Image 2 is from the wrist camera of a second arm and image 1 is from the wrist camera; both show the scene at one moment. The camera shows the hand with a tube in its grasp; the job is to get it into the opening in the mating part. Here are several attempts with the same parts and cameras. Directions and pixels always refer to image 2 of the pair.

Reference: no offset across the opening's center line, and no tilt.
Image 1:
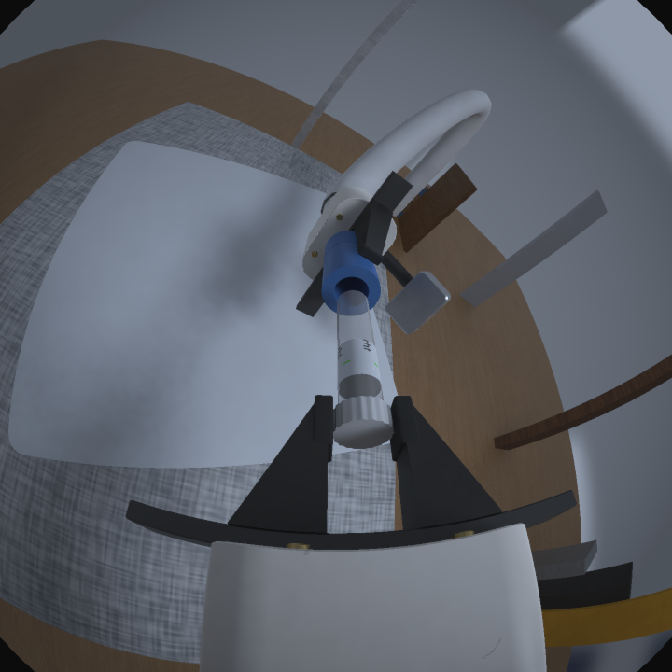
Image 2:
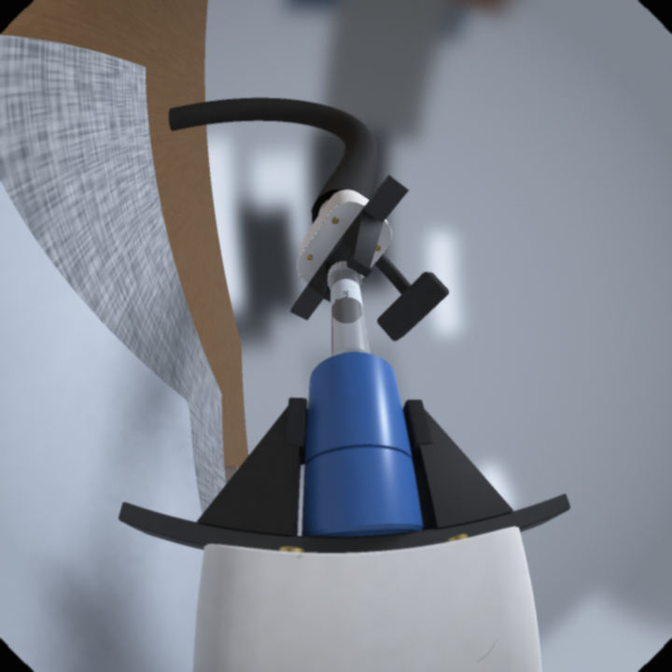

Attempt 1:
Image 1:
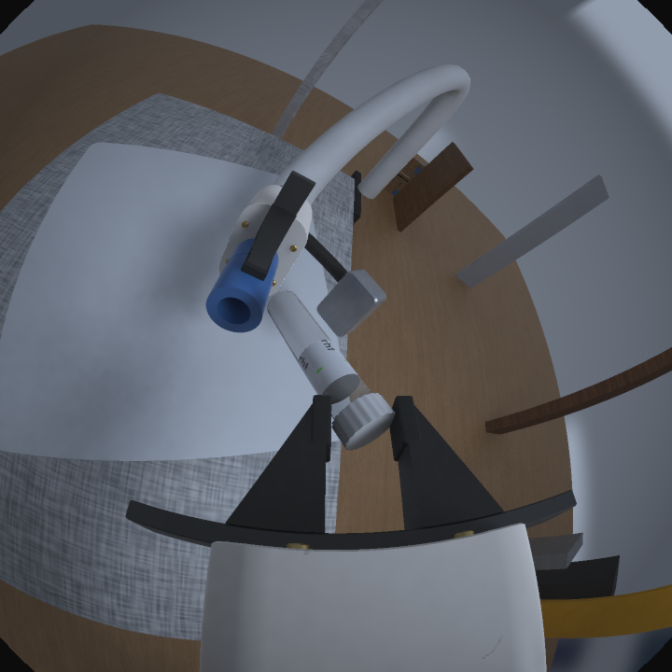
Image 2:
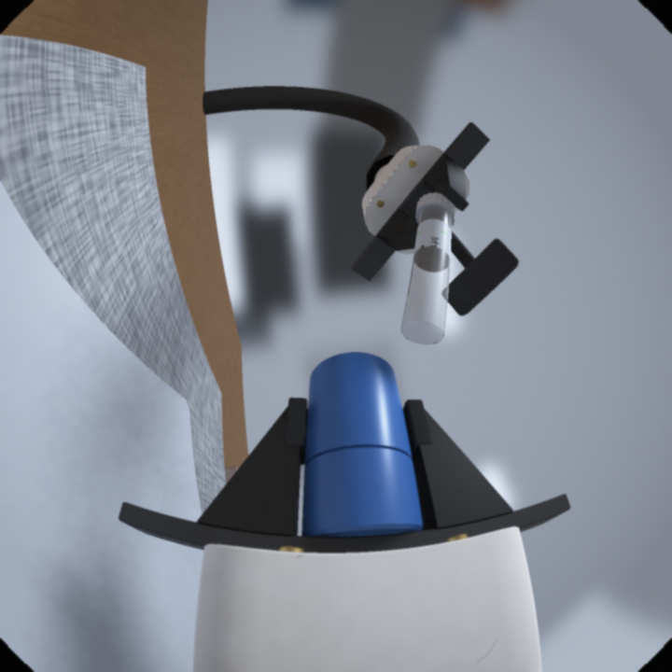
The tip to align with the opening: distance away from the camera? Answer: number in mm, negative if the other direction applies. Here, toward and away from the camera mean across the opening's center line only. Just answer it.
11
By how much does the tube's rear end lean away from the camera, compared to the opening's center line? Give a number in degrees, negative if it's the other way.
-20
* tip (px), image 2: (422, 335)
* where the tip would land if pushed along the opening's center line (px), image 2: (426, 346)

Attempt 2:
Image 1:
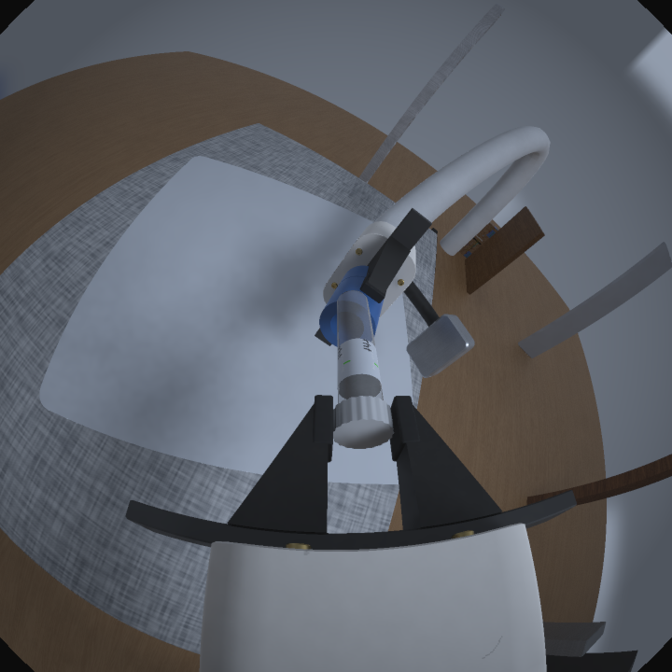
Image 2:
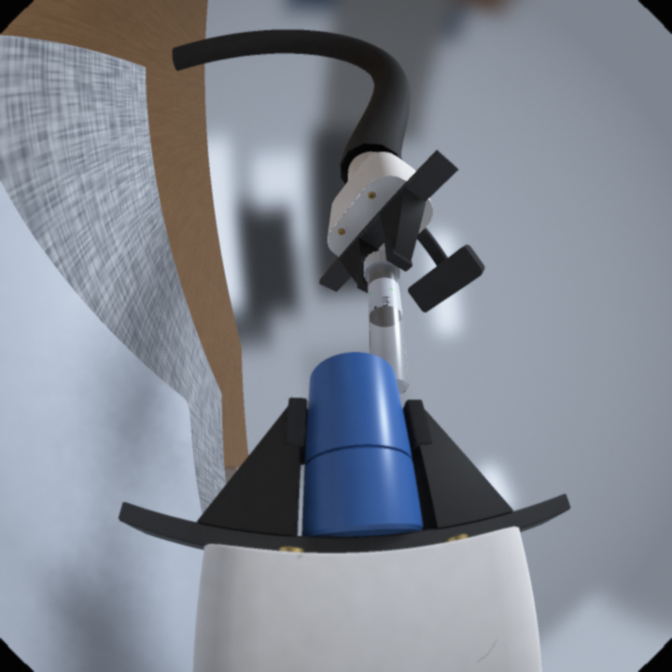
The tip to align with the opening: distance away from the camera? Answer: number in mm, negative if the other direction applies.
-10
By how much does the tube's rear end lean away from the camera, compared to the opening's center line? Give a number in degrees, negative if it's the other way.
-15
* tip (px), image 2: (389, 389)
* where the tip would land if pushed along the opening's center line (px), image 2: (390, 394)

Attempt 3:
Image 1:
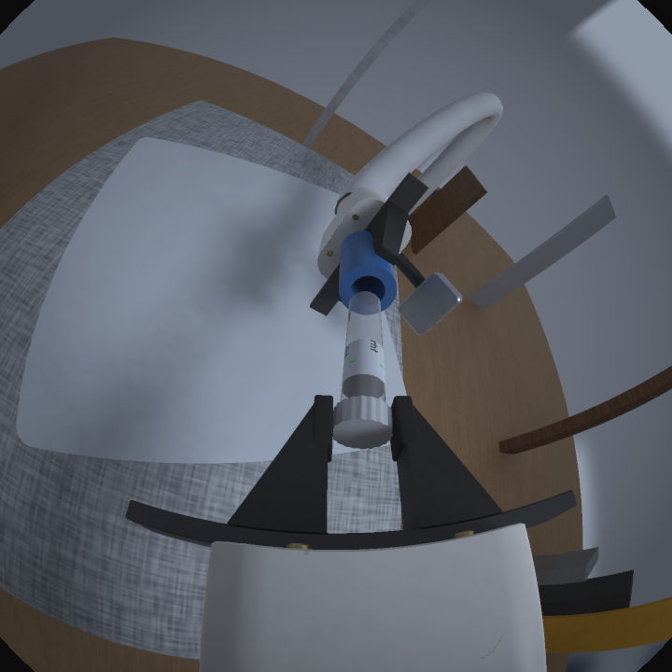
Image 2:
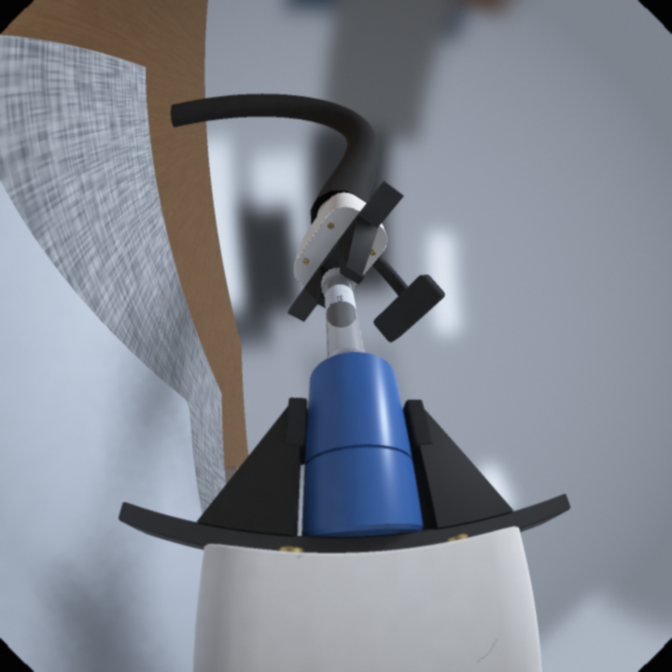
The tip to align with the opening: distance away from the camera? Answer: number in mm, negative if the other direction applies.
-2
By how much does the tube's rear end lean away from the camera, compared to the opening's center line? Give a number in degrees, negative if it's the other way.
3
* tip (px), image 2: (346, 364)
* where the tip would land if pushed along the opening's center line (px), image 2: (348, 386)
